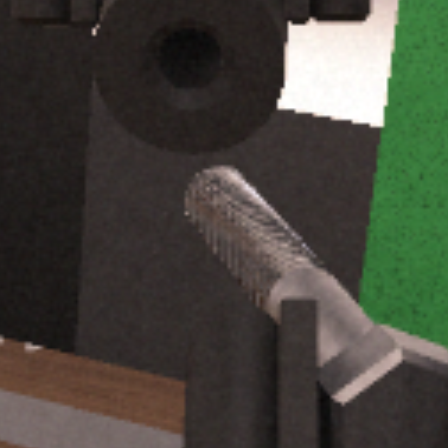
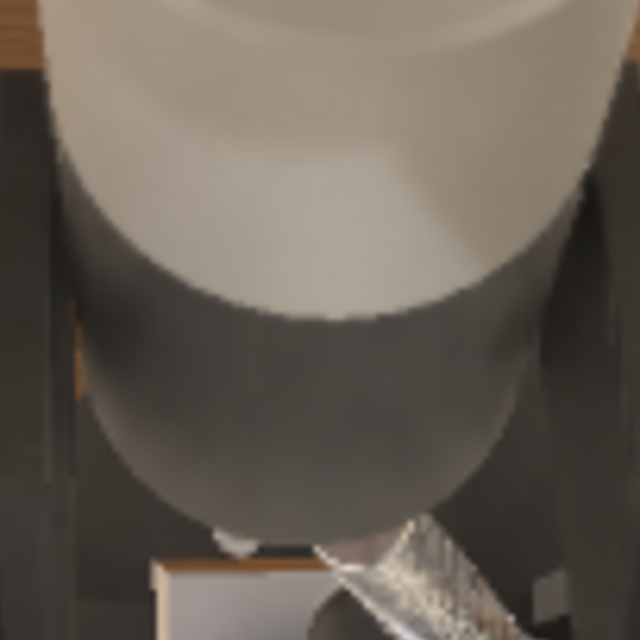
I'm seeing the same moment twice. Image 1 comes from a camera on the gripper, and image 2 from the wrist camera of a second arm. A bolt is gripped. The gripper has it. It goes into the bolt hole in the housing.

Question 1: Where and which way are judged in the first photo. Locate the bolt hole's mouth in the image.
(189, 65)
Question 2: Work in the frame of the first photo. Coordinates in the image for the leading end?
(217, 198)
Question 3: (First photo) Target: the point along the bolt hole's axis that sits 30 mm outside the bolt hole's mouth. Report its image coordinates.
(170, 211)
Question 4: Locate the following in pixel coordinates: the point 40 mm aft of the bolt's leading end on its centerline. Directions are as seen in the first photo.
(398, 418)
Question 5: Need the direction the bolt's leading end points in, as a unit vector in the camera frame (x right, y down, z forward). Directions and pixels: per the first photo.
[-0.34, -0.51, 0.79]
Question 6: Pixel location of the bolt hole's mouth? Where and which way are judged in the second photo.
(301, 332)
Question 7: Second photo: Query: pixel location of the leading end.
(358, 515)
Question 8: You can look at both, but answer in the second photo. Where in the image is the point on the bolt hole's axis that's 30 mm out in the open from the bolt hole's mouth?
(283, 529)
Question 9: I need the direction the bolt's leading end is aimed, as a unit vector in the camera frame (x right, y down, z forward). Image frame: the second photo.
[-0.34, -0.37, -0.87]
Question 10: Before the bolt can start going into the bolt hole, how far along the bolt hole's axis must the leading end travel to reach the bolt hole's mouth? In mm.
27.7 mm
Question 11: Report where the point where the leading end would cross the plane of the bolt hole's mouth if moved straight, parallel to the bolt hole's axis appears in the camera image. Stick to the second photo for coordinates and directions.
(391, 329)
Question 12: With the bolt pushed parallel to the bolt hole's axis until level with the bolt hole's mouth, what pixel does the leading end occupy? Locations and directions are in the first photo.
(228, 65)
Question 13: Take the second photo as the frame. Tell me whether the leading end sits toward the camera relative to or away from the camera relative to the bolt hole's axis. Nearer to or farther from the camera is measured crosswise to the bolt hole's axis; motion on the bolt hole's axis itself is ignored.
away
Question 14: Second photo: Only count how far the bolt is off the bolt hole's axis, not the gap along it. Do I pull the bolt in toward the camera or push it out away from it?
Pull it in toward the camera, 0.7 mm.
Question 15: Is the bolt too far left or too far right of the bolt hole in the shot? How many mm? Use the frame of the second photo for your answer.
Right, 3.7 mm
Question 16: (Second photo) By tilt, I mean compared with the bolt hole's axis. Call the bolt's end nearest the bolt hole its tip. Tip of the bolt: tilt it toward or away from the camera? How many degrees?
Toward, 2°
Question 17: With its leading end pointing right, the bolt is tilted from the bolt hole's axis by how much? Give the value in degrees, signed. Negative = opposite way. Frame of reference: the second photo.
-20
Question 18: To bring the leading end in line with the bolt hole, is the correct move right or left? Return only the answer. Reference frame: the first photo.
left
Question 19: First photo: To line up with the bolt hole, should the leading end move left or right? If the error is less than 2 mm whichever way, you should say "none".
left
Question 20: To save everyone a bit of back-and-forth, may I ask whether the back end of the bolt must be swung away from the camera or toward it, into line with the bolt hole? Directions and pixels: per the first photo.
Away
